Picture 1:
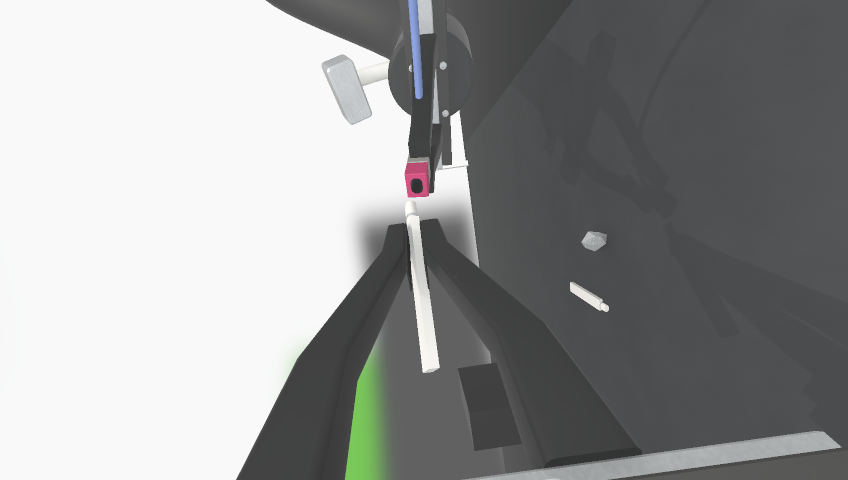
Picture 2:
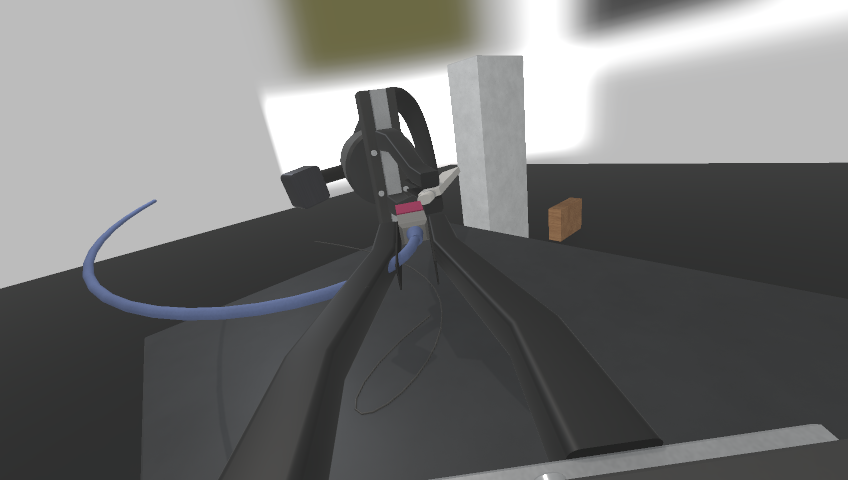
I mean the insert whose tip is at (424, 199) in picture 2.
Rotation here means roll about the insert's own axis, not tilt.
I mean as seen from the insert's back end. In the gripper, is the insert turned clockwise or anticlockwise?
clockwise

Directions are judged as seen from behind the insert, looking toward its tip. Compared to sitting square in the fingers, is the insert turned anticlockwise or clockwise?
clockwise

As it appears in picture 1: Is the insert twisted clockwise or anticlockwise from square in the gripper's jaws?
clockwise
